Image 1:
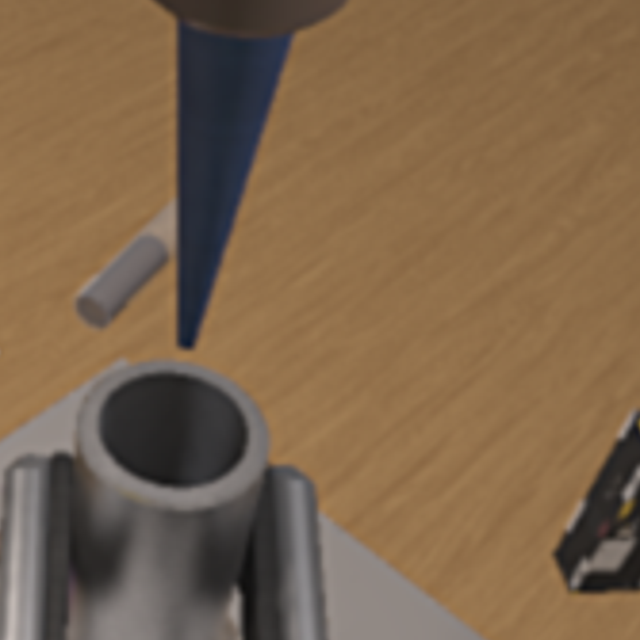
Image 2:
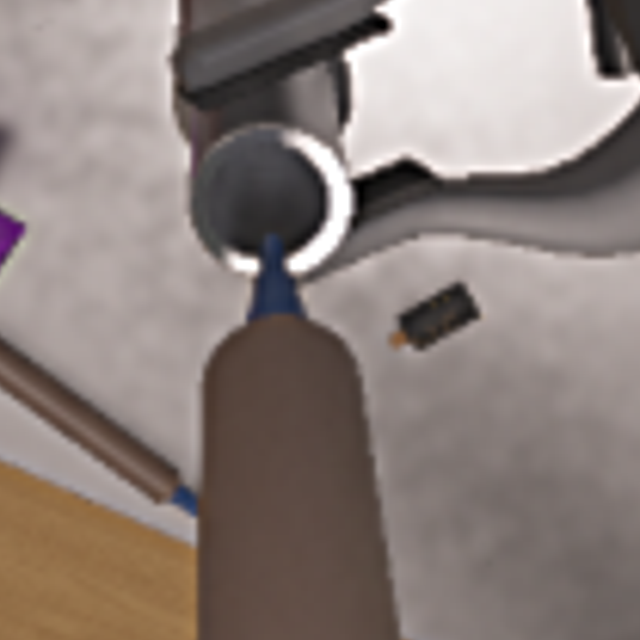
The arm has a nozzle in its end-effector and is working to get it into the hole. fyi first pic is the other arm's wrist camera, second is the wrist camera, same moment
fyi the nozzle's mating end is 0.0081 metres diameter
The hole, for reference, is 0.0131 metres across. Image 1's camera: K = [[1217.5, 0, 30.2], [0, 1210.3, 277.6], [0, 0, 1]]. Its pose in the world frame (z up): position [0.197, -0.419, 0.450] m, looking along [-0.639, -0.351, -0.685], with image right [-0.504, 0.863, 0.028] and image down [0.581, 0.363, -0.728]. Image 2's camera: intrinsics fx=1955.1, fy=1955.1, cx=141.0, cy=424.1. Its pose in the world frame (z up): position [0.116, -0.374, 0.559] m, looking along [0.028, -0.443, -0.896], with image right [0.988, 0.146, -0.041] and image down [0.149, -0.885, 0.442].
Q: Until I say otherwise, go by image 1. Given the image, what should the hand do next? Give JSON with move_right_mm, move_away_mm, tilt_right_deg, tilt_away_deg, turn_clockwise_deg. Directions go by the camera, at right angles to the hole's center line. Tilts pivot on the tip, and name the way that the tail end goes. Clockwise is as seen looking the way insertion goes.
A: {"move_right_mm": 0.0, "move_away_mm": 0.0, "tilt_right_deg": 0, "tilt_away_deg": 0, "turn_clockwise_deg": 0}
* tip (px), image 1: (186, 343)
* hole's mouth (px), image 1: (173, 427)
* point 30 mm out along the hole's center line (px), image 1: (215, 152)
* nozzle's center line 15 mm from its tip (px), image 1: (208, 200)
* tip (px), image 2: (272, 241)
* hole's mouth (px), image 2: (269, 203)
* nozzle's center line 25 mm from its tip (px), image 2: (278, 347)
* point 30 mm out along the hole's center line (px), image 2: (277, 321)
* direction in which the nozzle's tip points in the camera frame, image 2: [0.04, -0.45, 0.89]
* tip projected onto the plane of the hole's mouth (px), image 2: (269, 203)
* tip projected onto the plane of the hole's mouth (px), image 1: (173, 427)
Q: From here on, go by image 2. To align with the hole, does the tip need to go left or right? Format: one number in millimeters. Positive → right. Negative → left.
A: 0.0
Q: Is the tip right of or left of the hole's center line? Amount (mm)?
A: 0.0 mm
